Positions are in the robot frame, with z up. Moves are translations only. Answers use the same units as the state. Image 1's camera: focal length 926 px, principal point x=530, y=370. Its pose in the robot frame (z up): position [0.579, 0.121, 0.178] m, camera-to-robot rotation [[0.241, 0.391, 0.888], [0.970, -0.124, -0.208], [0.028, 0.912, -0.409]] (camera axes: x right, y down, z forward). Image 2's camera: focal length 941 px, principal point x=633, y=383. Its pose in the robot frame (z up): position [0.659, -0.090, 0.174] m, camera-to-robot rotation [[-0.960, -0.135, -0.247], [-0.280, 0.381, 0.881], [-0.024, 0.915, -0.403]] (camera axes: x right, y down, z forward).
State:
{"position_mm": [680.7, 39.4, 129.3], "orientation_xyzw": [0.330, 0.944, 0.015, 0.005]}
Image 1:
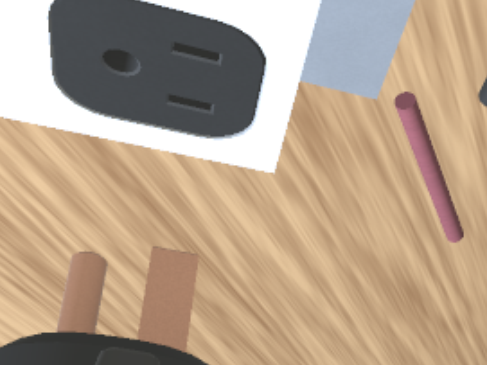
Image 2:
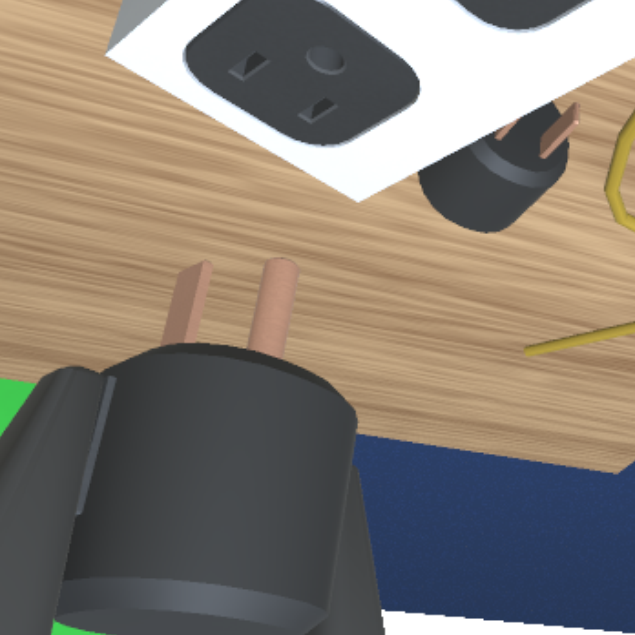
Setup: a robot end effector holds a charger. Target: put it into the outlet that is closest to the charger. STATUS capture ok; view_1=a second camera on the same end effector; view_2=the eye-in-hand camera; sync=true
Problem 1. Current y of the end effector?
39.4 mm
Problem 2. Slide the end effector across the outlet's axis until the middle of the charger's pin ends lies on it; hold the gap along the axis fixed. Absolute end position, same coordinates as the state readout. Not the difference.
[680.1, 38.5, 129.3]
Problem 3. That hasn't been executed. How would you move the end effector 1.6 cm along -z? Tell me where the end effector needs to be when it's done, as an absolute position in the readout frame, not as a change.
[680.7, 39.4, 113.3]
